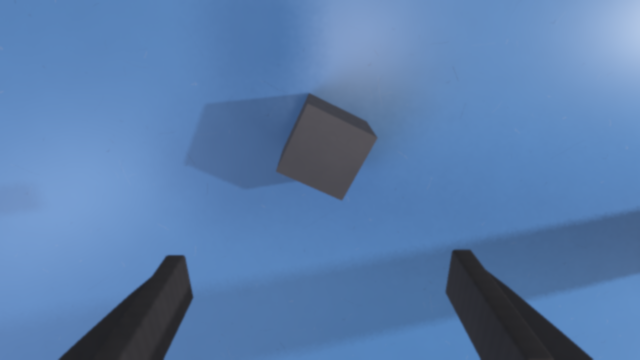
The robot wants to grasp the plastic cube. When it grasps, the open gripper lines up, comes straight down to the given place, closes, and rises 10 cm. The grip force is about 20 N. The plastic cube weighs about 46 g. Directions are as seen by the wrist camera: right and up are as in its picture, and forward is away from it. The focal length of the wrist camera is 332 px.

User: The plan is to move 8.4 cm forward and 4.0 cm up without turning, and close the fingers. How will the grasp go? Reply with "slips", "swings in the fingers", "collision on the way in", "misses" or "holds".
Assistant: holds
